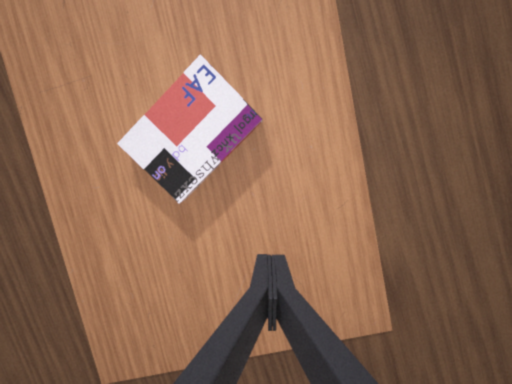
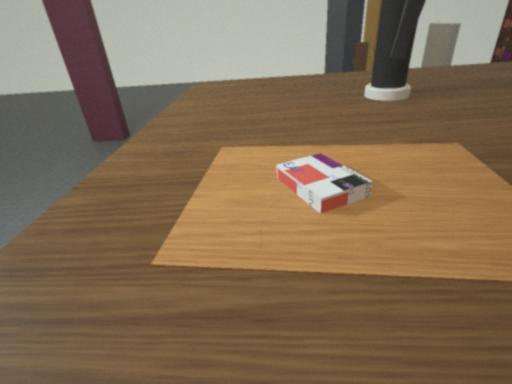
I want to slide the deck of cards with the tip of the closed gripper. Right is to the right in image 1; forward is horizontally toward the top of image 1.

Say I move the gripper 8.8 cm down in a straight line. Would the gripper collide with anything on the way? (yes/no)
no
